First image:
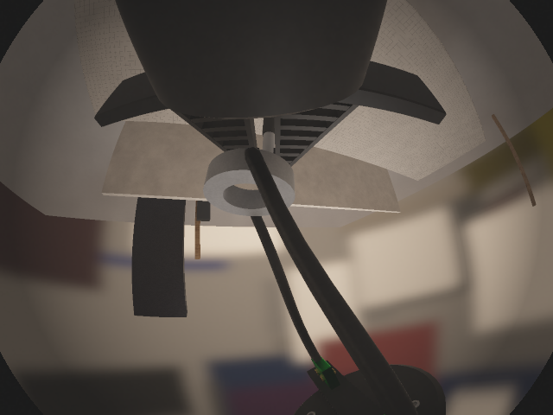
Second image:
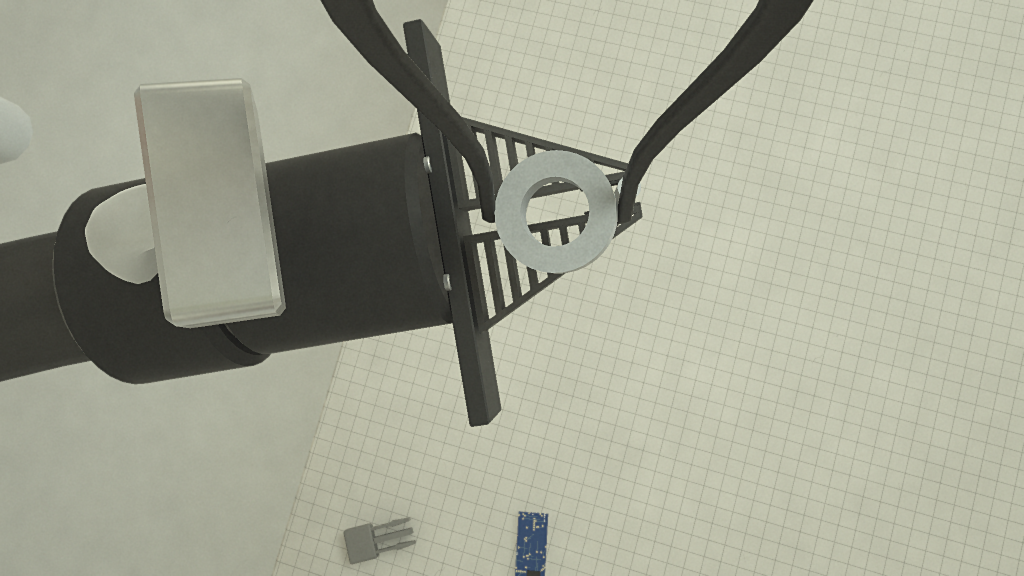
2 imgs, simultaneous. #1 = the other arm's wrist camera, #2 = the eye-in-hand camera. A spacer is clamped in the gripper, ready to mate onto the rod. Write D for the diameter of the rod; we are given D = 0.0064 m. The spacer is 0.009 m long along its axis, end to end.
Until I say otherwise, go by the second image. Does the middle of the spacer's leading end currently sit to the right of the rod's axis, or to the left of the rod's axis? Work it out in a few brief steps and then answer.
Leading end at (558, 214), rod at (629, 187)
Gap along the axis ≈ 3.1 mm
Pushed straight on, it lands at (558, 216)
Its miss has a component of 70.5 px to the left
Scale that way ≈ 3.68 px/mm
Offset = 70.5 / 3.68 = 19.2 mm
So: Left
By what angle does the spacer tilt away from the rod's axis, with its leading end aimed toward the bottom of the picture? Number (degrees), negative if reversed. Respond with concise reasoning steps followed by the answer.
Leading end at (558, 214)
10 mm back along its center line: (553, 210)
If it were straight, that would be at (558, 210)
The difference has a component of 0.2 px toward the bottom of the picture
At about 3.9 px/mm, that's 0.2 / 3.9 = 0.1 mm
Its back end leans asin(0.1 / 10) = 1° that way, so its leading end points toward the top of the picture
So: -1
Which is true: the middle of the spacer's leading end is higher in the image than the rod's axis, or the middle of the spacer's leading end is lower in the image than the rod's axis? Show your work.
Leading end at (558, 214), rod at (629, 187)
Gap along the axis ≈ 3.1 mm
Pushed straight on, it lands at (558, 216)
Its miss has a component of 28.3 px toward the bottom of the picture
Scale that way ≈ 3.66 px/mm
Offset = 28.3 / 3.66 = 7.7 mm
So: Lower
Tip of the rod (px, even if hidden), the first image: (266, 191)
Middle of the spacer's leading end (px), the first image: (250, 177)
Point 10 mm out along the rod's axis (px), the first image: (265, 212)
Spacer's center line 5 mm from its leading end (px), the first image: (249, 188)
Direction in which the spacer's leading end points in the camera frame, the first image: [0.01, -0.90, 0.44]
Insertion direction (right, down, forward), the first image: [0.02, -0.95, 0.33]
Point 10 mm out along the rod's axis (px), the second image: (632, 181)
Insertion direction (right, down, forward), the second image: [0.06, 0.01, 1.00]
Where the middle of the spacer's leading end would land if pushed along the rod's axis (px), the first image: (251, 170)
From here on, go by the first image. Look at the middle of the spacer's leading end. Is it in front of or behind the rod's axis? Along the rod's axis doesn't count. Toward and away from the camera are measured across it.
In front
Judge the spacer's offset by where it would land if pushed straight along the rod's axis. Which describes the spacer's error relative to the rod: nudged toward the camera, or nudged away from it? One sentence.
It's nudged toward the camera.
